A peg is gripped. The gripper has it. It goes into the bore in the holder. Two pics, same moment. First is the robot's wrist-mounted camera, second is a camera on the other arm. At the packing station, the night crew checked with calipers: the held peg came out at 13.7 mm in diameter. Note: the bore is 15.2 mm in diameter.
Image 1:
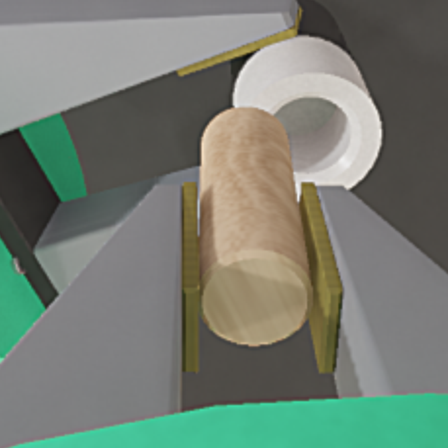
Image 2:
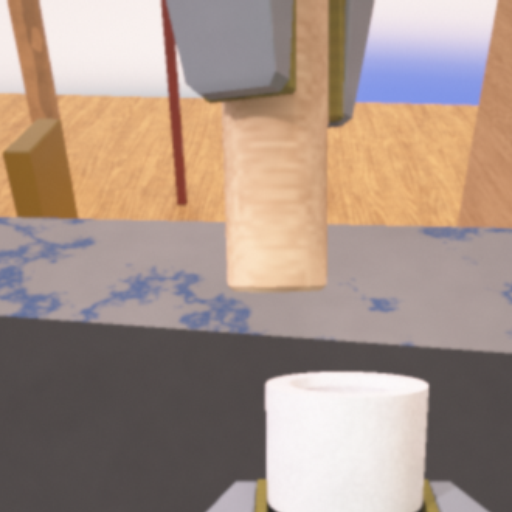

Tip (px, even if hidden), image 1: (244, 144)
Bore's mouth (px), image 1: (309, 139)
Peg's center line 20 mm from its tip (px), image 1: (248, 207)
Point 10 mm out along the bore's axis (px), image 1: (316, 165)
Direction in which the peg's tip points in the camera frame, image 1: [0.05, -0.46, 0.88]
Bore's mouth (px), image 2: (346, 383)
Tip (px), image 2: (277, 290)
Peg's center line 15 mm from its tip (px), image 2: (275, 173)
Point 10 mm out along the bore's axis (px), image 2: (347, 318)
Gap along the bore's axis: 14 mm
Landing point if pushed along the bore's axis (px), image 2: (278, 392)
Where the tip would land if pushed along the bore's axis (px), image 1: (240, 108)
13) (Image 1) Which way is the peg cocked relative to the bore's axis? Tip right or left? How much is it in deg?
1° right
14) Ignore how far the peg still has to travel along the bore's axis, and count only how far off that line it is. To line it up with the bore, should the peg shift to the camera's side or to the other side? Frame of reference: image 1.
the other side
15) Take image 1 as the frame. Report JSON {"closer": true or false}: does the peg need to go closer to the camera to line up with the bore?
{"closer": false}
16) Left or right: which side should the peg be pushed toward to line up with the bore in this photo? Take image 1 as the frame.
right
